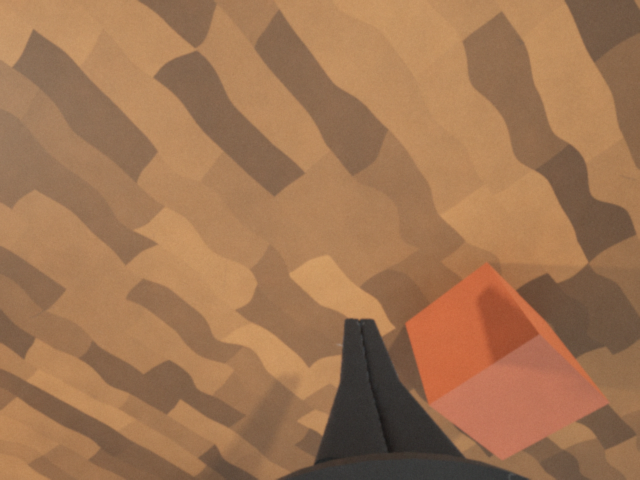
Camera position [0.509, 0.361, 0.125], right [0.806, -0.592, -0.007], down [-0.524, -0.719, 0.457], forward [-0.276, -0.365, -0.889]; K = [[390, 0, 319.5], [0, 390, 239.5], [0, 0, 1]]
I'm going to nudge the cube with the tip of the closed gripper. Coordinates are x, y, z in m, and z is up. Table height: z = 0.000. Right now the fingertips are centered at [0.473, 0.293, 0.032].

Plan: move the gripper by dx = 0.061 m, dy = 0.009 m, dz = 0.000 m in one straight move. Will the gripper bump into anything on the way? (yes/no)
no
